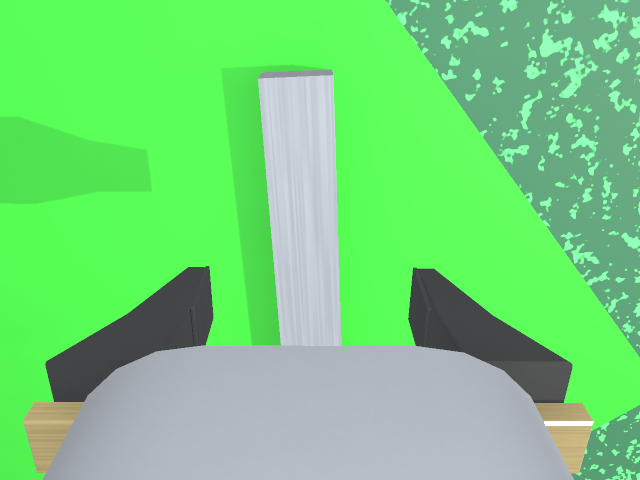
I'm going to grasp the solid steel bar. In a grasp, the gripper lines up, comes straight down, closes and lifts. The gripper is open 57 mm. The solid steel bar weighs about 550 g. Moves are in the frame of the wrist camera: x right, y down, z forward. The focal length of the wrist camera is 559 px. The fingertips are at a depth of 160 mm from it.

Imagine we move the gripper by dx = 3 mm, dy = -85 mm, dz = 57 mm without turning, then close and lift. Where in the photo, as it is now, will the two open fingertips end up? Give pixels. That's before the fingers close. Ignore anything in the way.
(247, 59) and (394, 61)

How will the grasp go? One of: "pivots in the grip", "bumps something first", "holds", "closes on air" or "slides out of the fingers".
pivots in the grip
